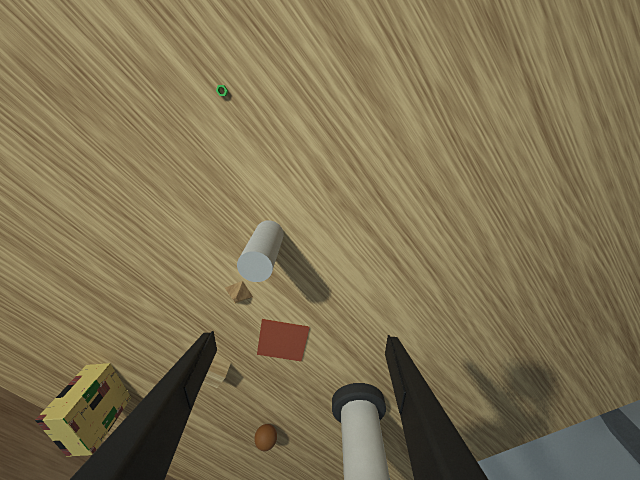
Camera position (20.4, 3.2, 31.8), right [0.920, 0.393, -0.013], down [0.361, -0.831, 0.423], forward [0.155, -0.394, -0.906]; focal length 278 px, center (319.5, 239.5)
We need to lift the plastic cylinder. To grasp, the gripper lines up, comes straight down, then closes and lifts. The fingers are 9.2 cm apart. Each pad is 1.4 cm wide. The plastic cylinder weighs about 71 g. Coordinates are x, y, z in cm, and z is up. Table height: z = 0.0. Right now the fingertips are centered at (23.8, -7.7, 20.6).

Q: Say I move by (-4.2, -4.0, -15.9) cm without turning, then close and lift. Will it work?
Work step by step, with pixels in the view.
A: Open fingertips: (220, 244) and (304, 246)
Their height above the table: 4.7 cm
Way in: clear.
The fingers overlap it by 3.6 cm from their tips.
Width at the pads: 3.4 cm
Once gripped, the pads press on it head-on.
Weight: about 71 g
Center of mass: (263, 248), 0.6 cm horizontally from the middle of where it's gripped
The pads can hold that.
Answer: Yes.
